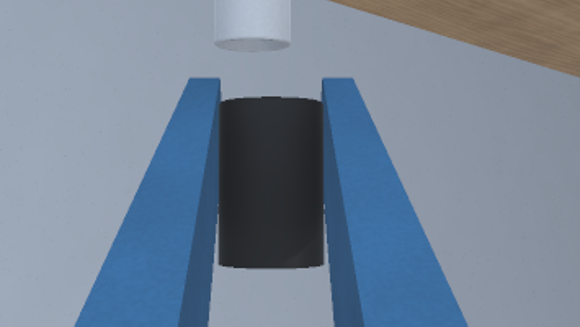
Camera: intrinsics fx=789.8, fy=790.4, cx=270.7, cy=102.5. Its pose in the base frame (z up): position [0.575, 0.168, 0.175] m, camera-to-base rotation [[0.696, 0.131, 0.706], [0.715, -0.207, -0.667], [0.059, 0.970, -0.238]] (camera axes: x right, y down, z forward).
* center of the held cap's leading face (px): (271, 102)
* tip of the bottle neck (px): (252, 45)
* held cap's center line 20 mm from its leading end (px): (271, 207)
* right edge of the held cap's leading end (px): (322, 102)
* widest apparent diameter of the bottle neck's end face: 77 px
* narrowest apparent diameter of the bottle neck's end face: 14 px
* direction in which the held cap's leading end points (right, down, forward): [0.00, -0.99, 0.11]
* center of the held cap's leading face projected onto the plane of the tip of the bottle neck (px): (271, 44)
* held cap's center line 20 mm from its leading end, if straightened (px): (271, 207)
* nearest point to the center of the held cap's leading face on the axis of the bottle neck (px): (252, 103)

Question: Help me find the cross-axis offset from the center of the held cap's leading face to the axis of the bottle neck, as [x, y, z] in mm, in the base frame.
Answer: [-2.2, -3.0, -0.3]

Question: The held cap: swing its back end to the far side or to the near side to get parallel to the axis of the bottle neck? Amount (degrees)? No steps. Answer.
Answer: 0°

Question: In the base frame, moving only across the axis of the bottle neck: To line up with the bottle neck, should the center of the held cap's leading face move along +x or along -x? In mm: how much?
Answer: -x, 2.2 mm

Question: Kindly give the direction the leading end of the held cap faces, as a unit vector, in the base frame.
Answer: [-0.05, 0.13, -0.99]

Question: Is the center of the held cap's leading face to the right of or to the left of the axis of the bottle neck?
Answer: right

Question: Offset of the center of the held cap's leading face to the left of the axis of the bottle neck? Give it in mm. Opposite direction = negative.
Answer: -3.7
